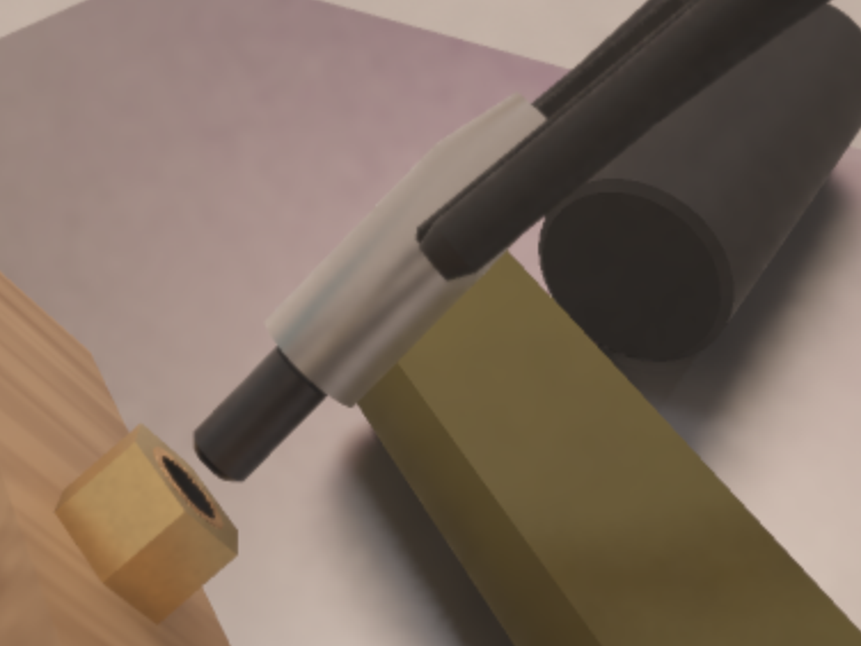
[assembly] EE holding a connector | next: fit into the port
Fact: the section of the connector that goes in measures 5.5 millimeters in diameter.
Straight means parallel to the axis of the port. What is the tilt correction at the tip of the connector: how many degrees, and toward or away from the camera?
6° toward the camera
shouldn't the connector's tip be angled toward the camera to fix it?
yes
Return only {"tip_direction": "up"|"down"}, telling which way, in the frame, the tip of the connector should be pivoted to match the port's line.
{"tip_direction": "up"}
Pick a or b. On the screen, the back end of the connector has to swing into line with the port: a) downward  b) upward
a
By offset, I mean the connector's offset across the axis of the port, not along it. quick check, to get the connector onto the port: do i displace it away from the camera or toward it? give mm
toward the camera, 1.6 mm
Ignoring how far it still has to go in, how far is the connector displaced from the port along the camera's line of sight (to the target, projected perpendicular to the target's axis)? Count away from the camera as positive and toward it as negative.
+1.6 mm
